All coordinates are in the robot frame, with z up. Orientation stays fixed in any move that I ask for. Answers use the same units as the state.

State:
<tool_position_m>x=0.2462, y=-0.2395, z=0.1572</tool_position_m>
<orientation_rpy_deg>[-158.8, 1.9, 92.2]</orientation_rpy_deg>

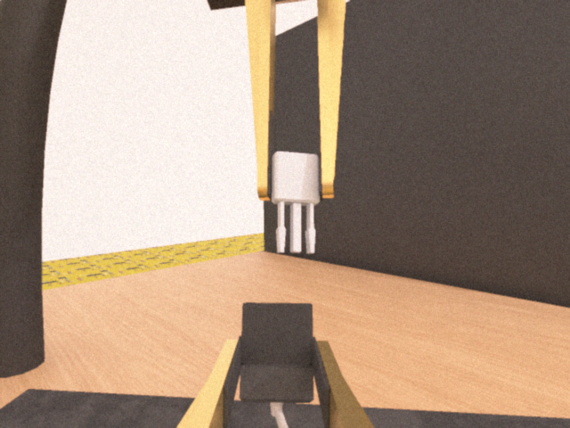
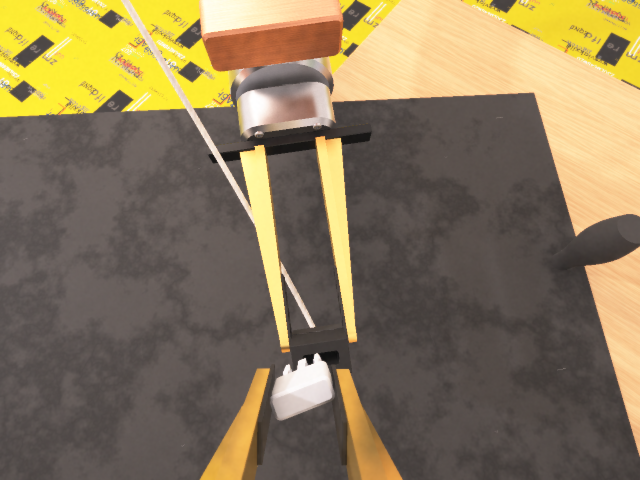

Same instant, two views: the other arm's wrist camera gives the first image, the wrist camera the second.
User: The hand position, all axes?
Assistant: x=0.2462, y=-0.2395, z=0.1572
